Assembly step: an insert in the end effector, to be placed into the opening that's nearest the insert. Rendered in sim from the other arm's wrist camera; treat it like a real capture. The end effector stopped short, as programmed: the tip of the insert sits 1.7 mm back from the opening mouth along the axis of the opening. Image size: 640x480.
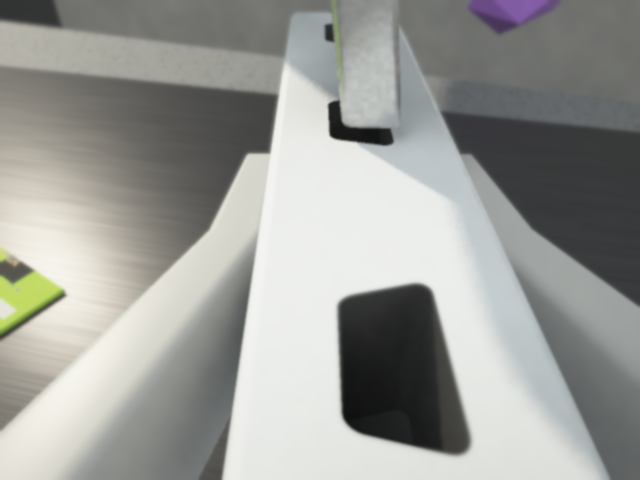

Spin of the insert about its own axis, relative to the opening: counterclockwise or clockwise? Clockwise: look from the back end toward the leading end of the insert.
Clockwise
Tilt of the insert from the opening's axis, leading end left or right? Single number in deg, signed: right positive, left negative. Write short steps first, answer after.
Leading end at [370, 107]
10 mm back along its center line: [365, 26]
If it were straight, that would be at [376, 26]
The difference has a component of 10.5 px left
At about 8.51 px/mm, that's 10.5 / 8.51 = 1.2 mm
Its back end leans asin(1.2 / 10) = 7° that way, so its leading end points right
Answer: 7
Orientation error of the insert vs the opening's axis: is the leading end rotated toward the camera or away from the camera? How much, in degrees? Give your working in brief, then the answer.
Leading end at [370, 107]
10 mm back along its center line: [365, 26]
If it were straight, that would be at [376, 26]
The difference has a component of 0.4 px away from the camera
At about 2.34 px/mm, that's 0.4 / 2.34 = 0.2 mm
Its back end leans asin(0.2 / 10) = 1° that way, so its leading end points toward the camera
Answer: 1° toward
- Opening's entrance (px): [358, 119]
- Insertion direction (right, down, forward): [-0.01, 0.79, 0.61]
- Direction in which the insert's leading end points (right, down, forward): [0.12, 0.80, 0.58]
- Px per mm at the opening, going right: 7.6
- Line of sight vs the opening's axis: 66°
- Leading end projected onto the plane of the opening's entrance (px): [369, 120]
